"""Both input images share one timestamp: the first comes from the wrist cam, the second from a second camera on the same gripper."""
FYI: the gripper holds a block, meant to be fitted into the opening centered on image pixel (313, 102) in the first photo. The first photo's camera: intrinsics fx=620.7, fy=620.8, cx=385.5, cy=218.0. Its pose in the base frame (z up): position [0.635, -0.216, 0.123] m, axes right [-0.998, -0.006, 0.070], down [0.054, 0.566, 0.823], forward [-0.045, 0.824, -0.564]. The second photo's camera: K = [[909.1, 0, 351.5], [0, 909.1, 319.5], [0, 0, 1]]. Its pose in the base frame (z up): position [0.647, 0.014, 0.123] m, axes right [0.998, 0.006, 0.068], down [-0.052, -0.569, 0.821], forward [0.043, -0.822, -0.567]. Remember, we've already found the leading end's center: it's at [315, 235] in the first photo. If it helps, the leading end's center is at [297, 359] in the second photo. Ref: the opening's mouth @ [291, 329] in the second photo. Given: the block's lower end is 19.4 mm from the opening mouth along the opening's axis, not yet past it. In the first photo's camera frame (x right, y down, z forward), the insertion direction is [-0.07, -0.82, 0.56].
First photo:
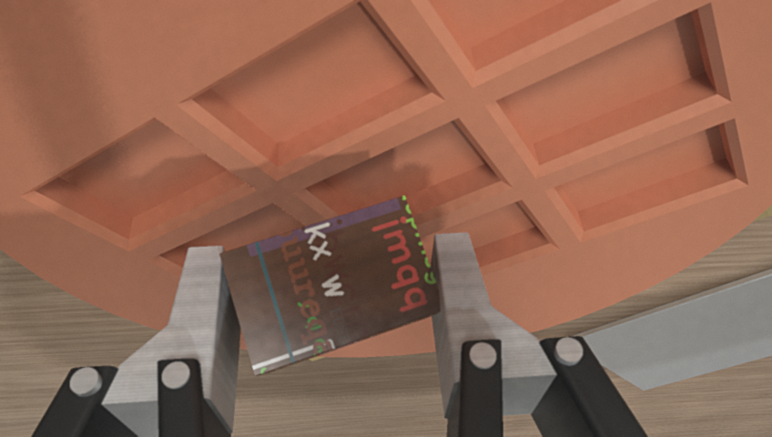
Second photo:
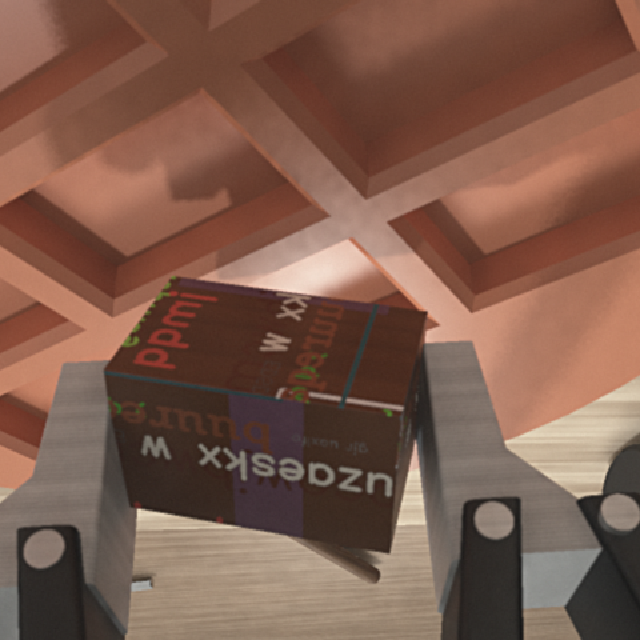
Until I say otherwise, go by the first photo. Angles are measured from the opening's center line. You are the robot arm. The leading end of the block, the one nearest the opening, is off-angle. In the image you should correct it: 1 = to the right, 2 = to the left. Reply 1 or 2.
1

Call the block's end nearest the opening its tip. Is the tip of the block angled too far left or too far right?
Too far left

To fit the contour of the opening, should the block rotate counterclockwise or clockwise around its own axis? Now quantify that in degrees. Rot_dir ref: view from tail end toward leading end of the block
Counterclockwise, 32°

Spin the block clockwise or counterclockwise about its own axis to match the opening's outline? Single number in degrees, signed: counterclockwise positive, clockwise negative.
32

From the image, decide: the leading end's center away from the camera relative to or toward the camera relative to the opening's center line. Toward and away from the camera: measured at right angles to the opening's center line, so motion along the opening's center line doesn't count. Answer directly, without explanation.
Away

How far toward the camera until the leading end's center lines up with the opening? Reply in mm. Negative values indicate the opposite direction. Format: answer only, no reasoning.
20.4

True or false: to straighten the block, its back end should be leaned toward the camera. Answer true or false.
true

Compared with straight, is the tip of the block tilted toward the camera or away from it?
The tip is tilted 21° toward the camera.
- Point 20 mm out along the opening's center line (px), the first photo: [313, 178]
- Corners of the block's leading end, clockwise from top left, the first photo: [219, 253], [404, 195], [393, 220], [237, 270]
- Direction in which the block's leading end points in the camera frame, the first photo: [-0.32, -0.93, 0.18]
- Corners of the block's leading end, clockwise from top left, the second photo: [172, 275], [428, 310], [416, 439], [183, 402]
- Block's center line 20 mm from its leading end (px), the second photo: [260, 444]
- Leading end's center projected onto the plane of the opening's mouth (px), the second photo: [293, 259]
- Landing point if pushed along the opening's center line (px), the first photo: [315, 165]
